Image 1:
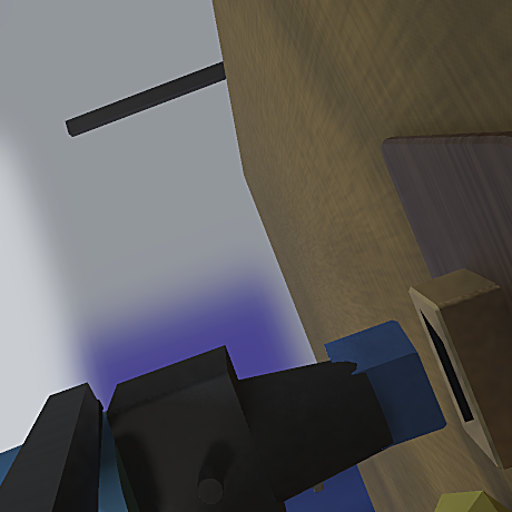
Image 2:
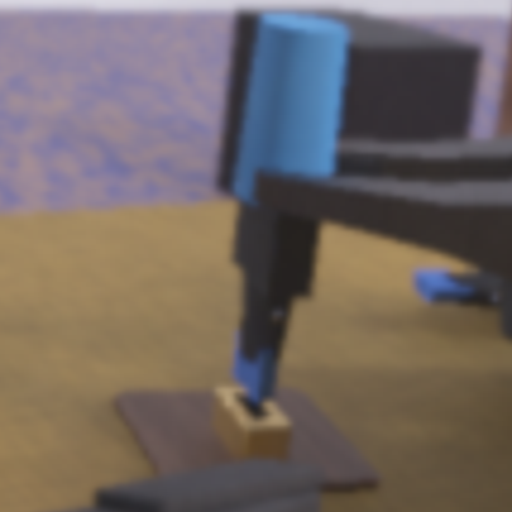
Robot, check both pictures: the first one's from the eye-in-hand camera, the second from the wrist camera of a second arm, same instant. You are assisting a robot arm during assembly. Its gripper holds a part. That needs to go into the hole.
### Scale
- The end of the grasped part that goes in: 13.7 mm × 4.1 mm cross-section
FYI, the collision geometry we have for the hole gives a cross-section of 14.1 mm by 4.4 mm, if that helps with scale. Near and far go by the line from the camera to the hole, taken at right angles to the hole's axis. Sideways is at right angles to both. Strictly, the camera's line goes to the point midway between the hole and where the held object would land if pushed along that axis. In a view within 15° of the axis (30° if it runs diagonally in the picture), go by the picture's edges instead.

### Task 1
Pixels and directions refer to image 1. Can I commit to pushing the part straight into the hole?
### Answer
Yes. It's lined up and straight, so slide it straight in.
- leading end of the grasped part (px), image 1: [425, 380]
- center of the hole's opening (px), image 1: [450, 372]
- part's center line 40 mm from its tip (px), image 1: [107, 492]
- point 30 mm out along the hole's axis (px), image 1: [207, 454]
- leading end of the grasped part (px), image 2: [255, 390]
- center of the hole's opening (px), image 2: [253, 406]
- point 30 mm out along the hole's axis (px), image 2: [273, 244]
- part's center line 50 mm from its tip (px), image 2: [291, 115]
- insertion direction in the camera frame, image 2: [-0.11, 0.96, 0.25]
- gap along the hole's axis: 3 mm
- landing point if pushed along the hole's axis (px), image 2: [253, 406]
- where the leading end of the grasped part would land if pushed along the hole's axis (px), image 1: [449, 372]
